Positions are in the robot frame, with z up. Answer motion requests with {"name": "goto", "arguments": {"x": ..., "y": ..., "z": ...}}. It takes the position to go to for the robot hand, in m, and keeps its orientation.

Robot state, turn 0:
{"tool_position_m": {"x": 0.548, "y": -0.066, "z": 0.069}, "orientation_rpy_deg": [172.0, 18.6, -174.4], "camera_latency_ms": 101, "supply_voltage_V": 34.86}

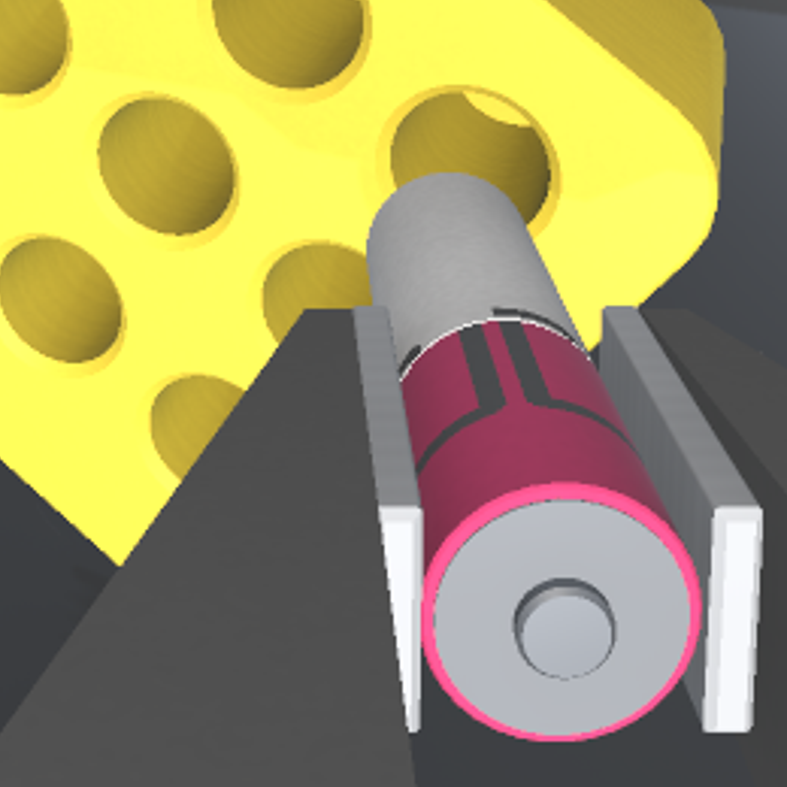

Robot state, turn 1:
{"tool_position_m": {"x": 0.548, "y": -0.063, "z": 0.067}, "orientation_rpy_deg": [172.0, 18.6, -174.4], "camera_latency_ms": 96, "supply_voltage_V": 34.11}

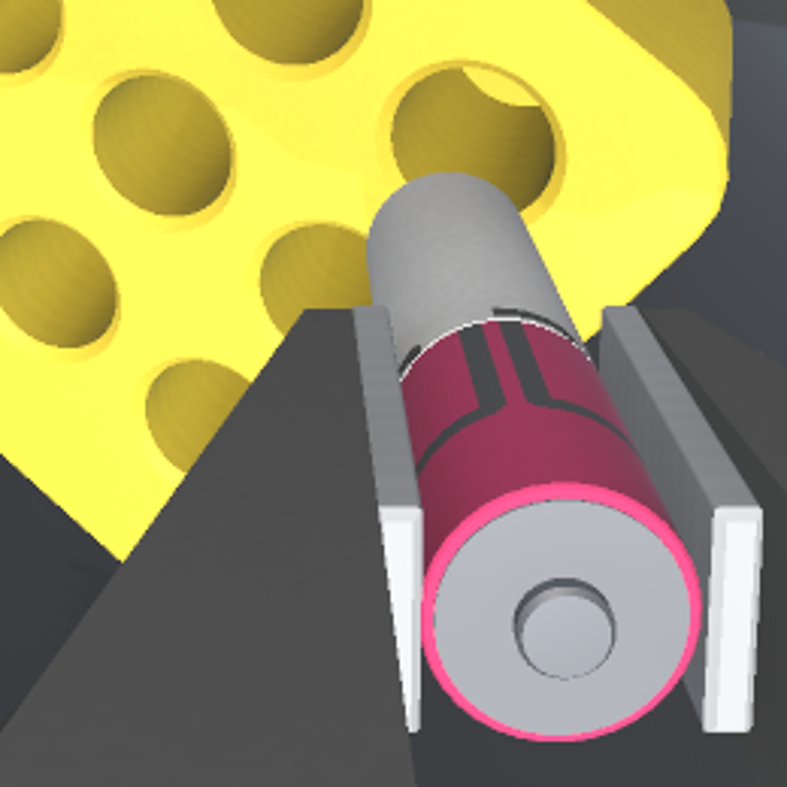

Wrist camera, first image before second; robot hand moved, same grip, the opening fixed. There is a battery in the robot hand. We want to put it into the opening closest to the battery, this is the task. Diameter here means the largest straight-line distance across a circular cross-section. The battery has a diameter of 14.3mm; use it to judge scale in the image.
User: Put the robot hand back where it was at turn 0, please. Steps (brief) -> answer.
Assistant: Now at {"x": 0.548, "y": -0.063, "z": 0.067}
Move by {"x": 0.000, "y": -0.003, "z": 0.002}
x: 0.548 + 0.000 = 0.548
y: -0.063 - 0.003 = -0.066
z: 0.067 + 0.002 = 0.069
Answer: {"name": "goto", "arguments": {"x": 0.548, "y": -0.066, "z": 0.069}}
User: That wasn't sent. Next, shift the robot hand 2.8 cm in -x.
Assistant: {"name": "goto", "arguments": {"x": 0.520, "y": -0.063, "z": 0.067}}
